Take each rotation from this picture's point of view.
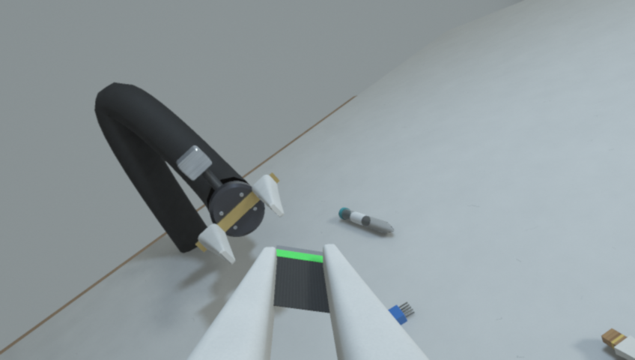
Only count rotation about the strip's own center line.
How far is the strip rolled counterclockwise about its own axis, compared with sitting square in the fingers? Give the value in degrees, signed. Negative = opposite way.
-12
